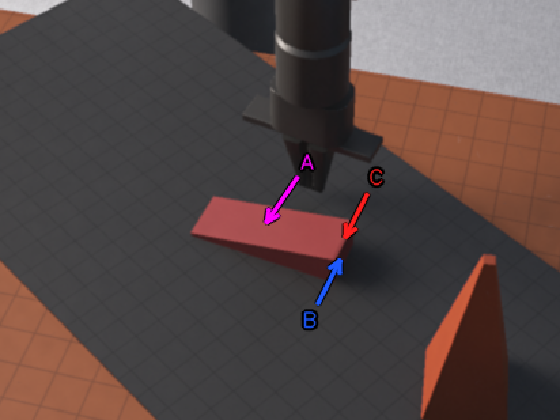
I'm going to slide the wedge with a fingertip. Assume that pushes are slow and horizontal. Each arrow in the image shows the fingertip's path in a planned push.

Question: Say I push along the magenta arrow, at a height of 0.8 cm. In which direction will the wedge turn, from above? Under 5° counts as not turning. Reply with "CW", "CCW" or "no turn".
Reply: CCW
